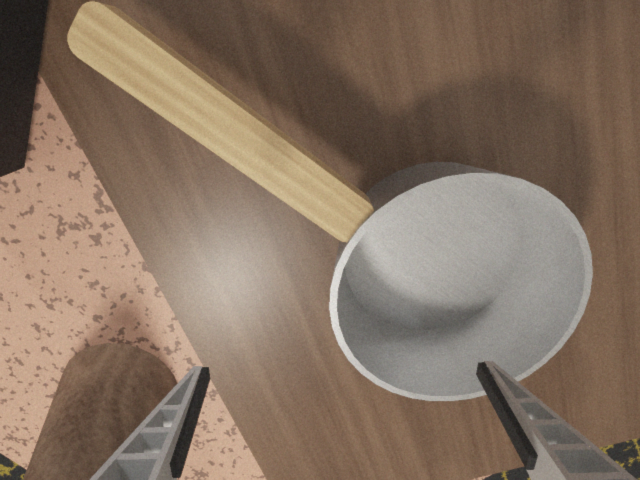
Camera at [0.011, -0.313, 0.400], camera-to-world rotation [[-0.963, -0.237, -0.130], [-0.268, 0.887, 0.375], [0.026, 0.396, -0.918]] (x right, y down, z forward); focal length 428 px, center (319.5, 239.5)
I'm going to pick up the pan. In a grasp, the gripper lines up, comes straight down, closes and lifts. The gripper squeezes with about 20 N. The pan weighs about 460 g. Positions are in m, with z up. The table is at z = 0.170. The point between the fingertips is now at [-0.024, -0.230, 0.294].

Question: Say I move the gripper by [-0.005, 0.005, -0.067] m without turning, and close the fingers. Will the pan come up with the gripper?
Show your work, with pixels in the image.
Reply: Open fingertips: [249, 283] and [428, 281]
Their height above the table: 0.057 m
Way in: clear.
Between the pads: nothing. They close 0.003 m short of it.
Answer: No
